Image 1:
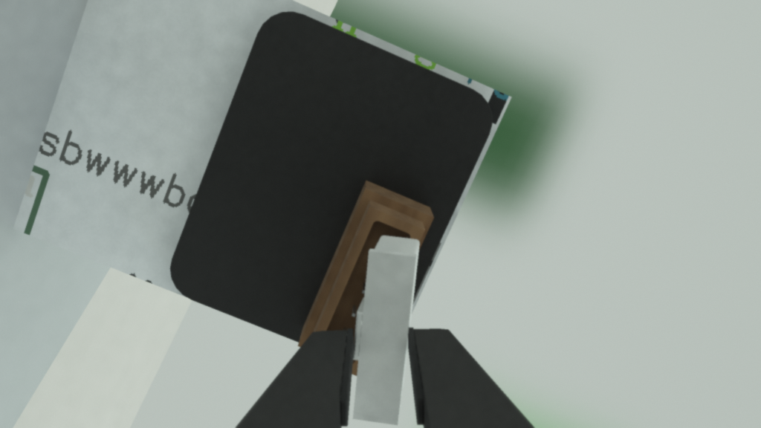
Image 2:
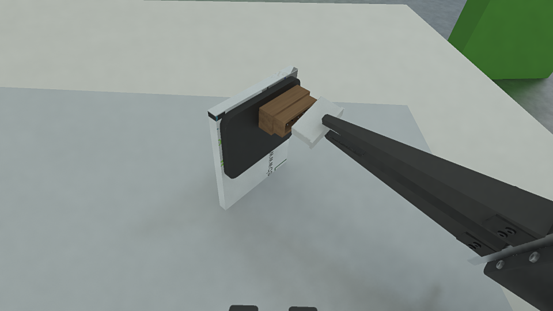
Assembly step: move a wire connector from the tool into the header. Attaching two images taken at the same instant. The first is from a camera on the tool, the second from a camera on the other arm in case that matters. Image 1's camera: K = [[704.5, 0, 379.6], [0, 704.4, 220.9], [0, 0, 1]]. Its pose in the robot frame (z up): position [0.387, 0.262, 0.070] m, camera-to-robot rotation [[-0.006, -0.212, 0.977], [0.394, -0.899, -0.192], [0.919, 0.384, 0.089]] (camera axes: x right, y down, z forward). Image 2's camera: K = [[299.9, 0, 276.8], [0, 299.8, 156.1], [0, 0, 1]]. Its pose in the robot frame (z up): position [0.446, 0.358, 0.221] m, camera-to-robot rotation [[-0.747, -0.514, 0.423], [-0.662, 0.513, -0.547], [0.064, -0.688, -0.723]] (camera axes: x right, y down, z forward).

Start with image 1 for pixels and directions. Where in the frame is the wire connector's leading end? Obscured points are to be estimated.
(392, 310)
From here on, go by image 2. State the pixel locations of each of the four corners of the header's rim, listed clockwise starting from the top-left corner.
(285, 123), (315, 103), (313, 112), (284, 133)
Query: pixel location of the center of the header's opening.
(300, 118)
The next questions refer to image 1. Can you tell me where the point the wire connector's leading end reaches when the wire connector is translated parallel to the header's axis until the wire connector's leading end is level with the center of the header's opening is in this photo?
(392, 302)
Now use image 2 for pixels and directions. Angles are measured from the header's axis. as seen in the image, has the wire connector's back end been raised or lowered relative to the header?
it's been lowered.
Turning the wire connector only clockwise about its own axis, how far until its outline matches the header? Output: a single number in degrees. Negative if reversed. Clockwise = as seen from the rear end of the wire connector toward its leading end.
17.7
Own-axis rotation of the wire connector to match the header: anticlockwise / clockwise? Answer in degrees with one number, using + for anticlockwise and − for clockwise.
-17.7
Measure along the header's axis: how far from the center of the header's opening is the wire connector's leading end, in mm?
5.0 mm
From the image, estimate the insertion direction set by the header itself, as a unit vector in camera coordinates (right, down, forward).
[-0.75, -0.51, 0.42]
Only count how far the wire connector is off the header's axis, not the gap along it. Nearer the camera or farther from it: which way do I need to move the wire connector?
Farther from it.
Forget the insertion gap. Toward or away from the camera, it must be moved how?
Away from the camera
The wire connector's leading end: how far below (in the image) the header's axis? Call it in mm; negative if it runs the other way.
-4.5
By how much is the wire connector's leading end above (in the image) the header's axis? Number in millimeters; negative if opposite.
4.5
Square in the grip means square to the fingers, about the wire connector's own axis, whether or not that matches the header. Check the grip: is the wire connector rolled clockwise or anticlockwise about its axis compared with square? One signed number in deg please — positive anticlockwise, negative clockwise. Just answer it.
-6.6
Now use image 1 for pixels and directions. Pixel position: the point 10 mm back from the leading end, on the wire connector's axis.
(387, 325)
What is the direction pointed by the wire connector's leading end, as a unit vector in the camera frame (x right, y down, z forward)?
[0.11, -0.19, 0.97]
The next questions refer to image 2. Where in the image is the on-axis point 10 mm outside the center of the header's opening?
(311, 124)
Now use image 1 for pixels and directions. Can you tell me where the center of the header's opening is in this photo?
(363, 294)
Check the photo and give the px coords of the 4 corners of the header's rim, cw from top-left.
(374, 219), (412, 235), (353, 365), (317, 351)
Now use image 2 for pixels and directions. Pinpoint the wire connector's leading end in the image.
(306, 114)
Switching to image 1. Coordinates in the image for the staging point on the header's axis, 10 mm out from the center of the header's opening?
(363, 308)
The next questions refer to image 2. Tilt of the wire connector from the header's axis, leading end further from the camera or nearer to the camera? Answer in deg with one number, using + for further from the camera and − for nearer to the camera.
-5.8
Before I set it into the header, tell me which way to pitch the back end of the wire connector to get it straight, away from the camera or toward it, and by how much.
Toward the camera by 5.8°
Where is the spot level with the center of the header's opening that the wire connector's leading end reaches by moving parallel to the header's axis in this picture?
(300, 111)
